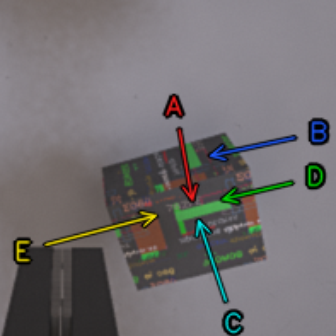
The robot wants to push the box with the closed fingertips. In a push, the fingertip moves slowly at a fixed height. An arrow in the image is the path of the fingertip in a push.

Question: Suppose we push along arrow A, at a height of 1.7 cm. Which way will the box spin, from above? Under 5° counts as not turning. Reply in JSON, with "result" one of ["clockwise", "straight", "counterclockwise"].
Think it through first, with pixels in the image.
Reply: The push goes from [179, 129] to [192, 199].
In the image, it goes mostly down.
The center of mass is at [181, 211].
The push's line passes right of the center of mass.
Pushing down, right of the center of mass, turns it clockwise.
Answer: {"result": "clockwise"}
